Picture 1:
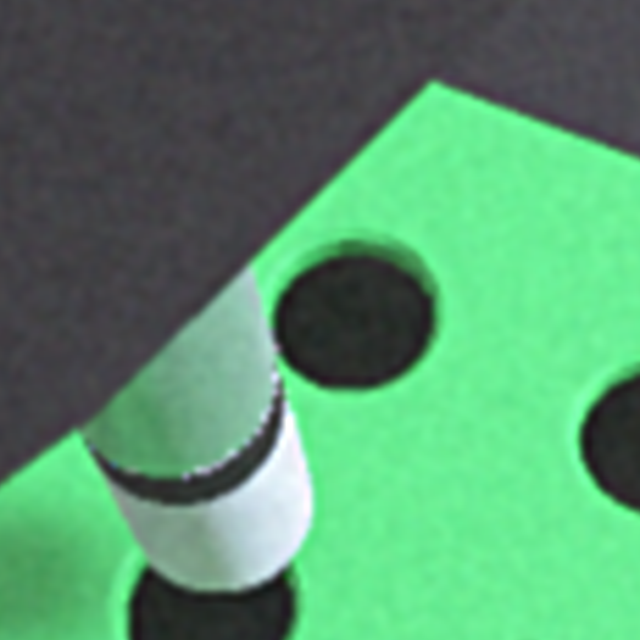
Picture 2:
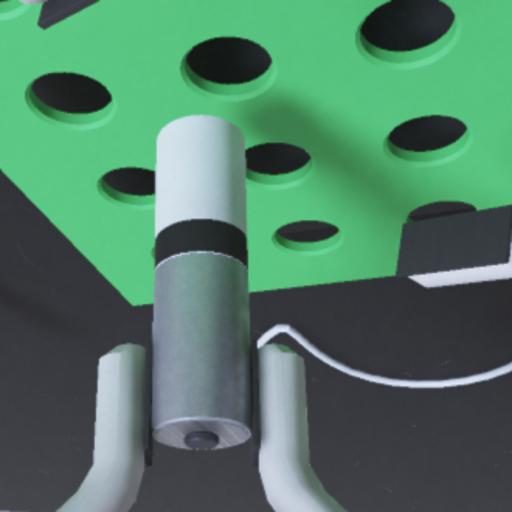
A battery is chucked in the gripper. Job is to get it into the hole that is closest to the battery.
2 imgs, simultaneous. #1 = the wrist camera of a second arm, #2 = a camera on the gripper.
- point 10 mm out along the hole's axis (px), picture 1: [188, 560]
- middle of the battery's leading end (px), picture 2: [200, 141]

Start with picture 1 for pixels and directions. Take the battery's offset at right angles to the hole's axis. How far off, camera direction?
2 mm too far from the camera.

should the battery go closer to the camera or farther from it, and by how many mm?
closer to the camera, 2 mm
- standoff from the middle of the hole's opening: 14 mm
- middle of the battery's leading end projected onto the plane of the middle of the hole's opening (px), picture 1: [242, 573]
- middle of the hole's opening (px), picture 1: [205, 604]
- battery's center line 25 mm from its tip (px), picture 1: [168, 371]
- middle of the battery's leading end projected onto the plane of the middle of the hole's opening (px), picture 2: [204, 68]
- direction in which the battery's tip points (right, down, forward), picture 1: [0.03, 0.21, 0.98]
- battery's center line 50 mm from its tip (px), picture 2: [201, 436]
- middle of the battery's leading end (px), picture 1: [220, 505]

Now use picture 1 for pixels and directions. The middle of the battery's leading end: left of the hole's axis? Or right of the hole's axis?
right
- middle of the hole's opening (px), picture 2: [228, 70]
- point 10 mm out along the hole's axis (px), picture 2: [227, 120]

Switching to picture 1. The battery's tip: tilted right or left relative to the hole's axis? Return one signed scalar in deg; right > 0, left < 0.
1

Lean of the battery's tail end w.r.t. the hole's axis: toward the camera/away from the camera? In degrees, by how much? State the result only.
toward, 2°

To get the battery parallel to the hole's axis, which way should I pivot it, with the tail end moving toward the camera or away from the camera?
away
